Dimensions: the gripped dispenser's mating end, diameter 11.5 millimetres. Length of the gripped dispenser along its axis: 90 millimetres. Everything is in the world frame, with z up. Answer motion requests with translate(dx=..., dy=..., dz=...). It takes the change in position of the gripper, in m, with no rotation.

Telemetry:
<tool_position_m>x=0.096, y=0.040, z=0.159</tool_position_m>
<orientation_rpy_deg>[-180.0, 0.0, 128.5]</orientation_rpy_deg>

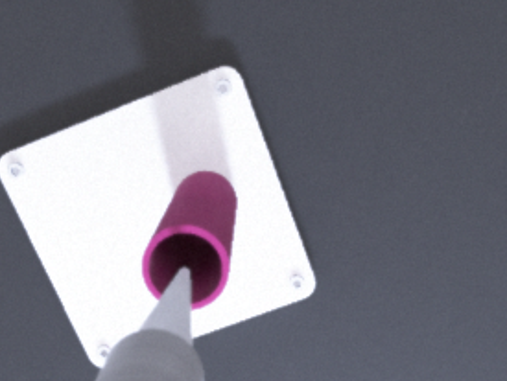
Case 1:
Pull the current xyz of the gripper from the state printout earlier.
x=0.096, y=0.040, z=0.159
